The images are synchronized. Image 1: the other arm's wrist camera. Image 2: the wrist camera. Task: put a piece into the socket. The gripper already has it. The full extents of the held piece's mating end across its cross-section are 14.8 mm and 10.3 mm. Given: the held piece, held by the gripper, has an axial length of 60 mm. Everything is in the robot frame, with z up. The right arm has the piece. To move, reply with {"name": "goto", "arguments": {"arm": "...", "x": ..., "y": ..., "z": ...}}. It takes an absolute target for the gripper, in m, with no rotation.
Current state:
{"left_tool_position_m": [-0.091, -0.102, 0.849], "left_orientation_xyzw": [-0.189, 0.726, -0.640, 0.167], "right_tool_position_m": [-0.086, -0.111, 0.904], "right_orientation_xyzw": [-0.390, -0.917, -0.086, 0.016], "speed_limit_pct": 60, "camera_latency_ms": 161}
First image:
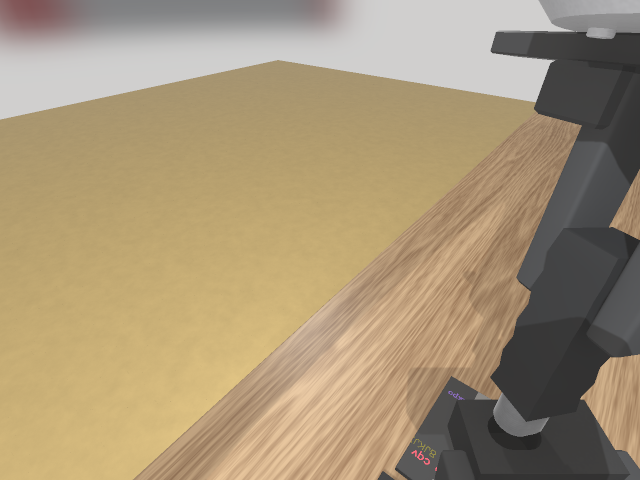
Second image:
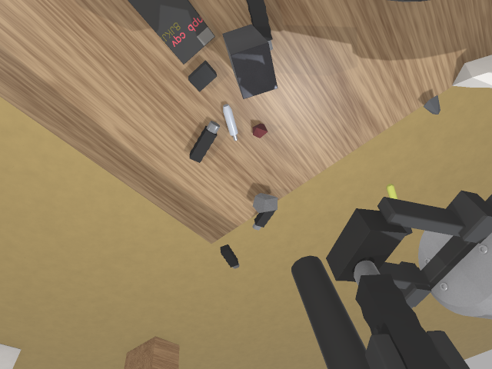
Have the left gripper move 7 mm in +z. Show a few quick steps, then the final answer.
Now at [-0.091, -0.102, 0.849]
Move by [0.000, 0.000, 0.007]
x: -0.091 + 0.000 = -0.091
y: -0.102 + 0.000 = -0.102
z: 0.849 + 0.007 = 0.856
Final answer: {"name": "goto", "arguments": {"arm": "left", "x": -0.091, "y": -0.102, "z": 0.856}}
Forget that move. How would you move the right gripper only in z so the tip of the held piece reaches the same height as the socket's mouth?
{"name": "goto", "arguments": {"arm": "right", "x": -0.086, "y": -0.111, "z": 0.901}}
